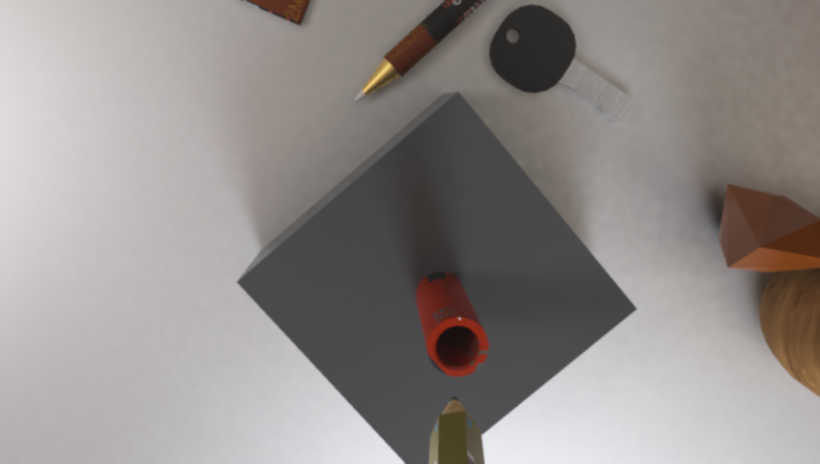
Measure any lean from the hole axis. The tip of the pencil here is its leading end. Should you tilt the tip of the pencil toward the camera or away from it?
toward
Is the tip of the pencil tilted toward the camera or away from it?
away
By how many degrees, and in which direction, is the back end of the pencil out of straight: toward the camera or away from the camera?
3.4°, toward the camera
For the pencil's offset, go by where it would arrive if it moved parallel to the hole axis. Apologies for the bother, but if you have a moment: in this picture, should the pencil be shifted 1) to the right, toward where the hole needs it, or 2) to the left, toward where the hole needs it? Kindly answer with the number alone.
1
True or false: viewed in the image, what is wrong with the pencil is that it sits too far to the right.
False
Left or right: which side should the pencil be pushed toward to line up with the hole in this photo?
right
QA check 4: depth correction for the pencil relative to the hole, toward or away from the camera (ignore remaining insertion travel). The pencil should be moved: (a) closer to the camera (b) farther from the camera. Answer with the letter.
a
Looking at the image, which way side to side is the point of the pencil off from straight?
Right
